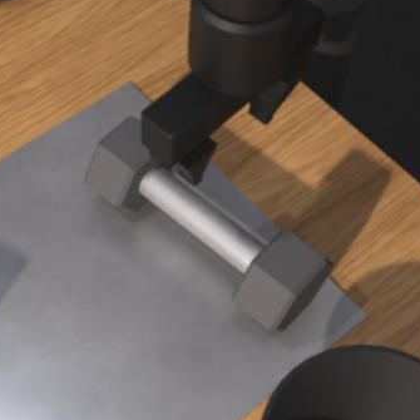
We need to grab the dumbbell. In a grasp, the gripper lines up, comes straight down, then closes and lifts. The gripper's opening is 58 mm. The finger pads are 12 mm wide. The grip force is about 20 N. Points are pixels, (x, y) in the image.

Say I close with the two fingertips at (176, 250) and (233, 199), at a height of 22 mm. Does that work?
Yes
